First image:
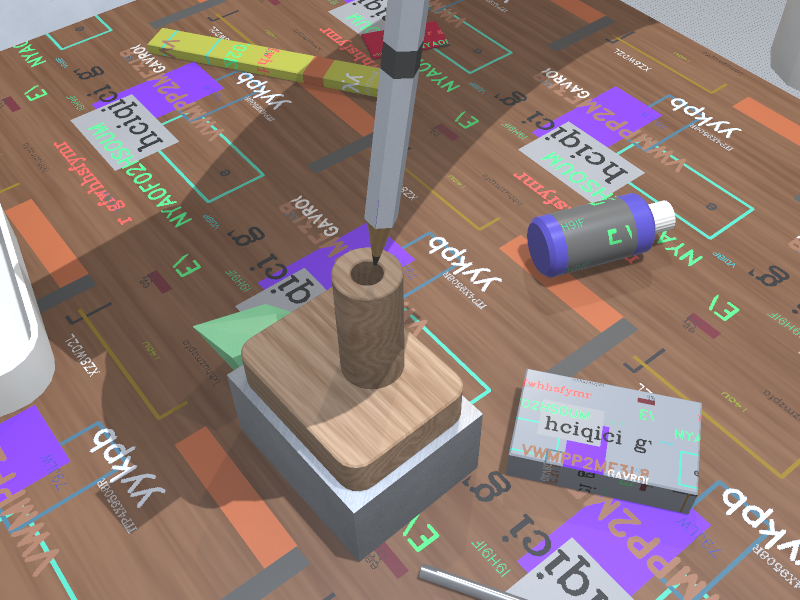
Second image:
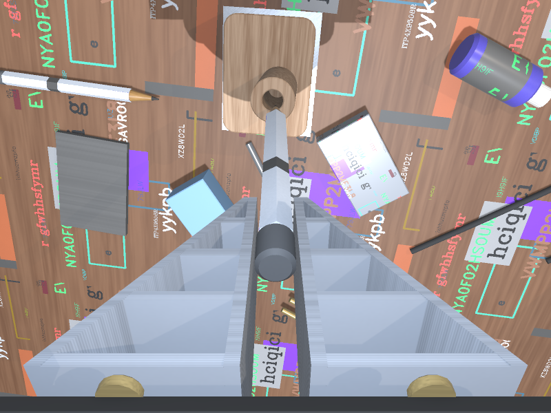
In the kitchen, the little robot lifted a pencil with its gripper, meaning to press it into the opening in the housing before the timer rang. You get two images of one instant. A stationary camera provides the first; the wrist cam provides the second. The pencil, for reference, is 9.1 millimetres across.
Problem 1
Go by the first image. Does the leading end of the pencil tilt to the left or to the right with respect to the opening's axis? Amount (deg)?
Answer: Left, 6.7°
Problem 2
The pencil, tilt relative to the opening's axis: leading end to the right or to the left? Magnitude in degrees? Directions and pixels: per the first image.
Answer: Left, 6.7°
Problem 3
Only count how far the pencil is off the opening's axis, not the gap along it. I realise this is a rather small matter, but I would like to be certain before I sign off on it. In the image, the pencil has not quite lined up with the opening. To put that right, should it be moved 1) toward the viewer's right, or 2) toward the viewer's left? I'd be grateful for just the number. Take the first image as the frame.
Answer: 2
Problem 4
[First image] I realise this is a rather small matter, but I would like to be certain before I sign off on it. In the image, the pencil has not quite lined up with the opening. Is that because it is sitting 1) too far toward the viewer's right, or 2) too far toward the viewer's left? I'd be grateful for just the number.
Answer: 1
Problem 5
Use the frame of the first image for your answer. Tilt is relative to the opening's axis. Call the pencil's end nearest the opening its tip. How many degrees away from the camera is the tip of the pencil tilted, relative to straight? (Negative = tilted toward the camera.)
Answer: 1.9°
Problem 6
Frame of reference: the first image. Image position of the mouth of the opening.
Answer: (367, 272)
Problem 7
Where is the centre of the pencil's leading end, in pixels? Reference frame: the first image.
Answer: (375, 264)
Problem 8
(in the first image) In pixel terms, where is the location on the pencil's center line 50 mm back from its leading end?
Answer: (392, 124)
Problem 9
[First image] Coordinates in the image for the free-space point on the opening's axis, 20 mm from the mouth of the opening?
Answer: (364, 221)
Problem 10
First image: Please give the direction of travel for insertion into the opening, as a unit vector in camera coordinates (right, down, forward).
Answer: [0.01, 0.66, 0.75]
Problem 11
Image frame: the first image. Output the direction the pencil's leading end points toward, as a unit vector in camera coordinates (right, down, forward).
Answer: [-0.11, 0.63, 0.77]
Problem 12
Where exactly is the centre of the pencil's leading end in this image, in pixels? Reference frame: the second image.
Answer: (275, 106)
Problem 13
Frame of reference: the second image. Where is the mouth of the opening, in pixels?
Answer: (272, 100)
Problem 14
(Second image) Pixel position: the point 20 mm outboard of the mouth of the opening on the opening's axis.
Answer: (269, 109)
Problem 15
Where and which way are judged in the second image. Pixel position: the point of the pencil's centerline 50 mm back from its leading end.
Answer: (275, 149)
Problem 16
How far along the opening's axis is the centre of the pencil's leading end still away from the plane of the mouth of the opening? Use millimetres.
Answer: 3.4 mm
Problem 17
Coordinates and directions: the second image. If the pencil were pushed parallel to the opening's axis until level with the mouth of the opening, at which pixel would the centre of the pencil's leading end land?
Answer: (275, 104)
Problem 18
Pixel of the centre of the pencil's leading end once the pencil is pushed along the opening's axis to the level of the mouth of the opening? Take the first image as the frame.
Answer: (375, 272)
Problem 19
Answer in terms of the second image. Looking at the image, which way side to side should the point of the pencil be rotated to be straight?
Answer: Right
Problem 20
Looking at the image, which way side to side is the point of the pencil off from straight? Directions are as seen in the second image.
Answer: Left
